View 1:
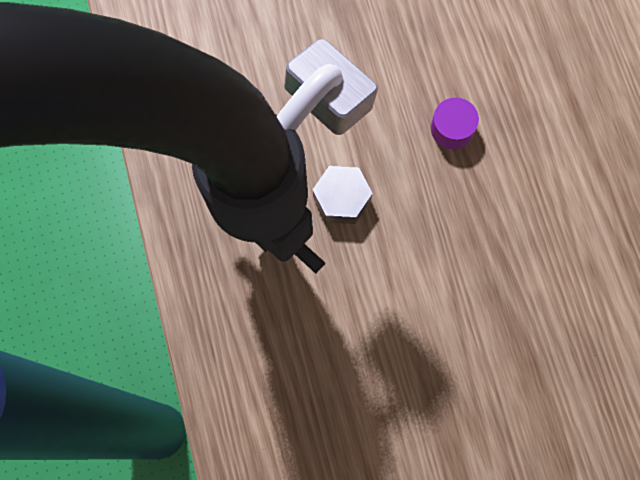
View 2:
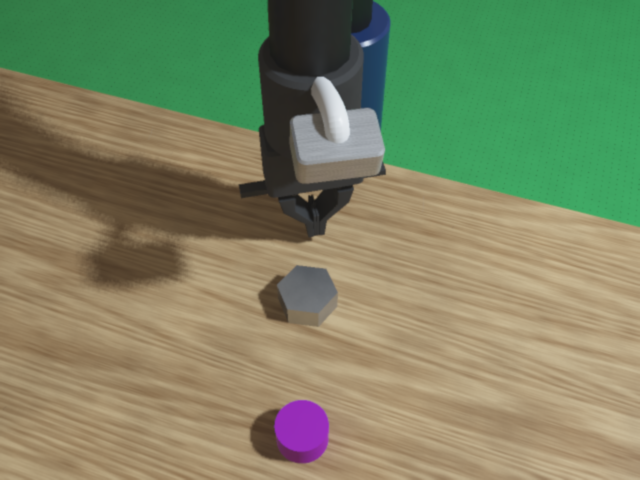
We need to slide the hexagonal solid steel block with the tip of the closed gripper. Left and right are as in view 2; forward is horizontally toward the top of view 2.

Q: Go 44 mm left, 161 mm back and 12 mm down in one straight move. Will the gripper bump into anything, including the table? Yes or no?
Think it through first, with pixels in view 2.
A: Path of the gripper's tip: [313, 225] to [249, 417]
Height above the table: 12 mm to 0 mm
After 34 mm, a finger hits the hexagonal solid steel block at [296, 265].
Answer: Yes
